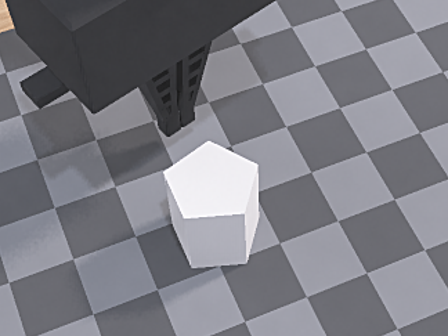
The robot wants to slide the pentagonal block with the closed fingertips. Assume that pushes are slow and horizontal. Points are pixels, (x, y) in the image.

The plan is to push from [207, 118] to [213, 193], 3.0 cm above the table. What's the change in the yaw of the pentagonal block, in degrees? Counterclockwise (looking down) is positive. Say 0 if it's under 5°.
0
